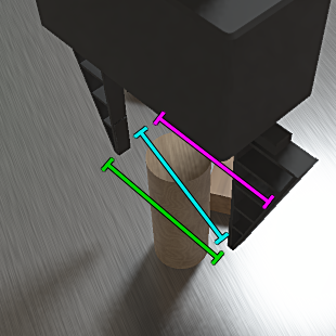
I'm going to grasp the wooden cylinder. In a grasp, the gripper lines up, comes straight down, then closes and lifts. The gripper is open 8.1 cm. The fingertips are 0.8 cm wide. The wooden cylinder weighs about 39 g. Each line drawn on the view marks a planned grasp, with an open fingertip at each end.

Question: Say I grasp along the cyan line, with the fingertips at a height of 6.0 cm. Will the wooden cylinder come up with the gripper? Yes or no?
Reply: Yes
